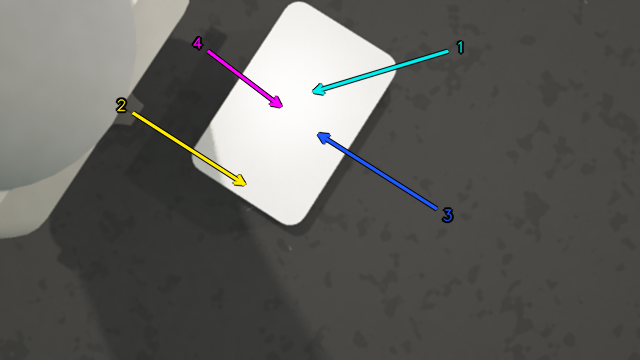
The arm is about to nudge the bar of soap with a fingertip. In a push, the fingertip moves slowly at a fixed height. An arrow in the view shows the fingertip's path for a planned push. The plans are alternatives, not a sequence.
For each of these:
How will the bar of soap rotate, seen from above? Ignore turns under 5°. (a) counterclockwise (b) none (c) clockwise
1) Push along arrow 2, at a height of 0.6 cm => a
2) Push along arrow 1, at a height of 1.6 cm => a
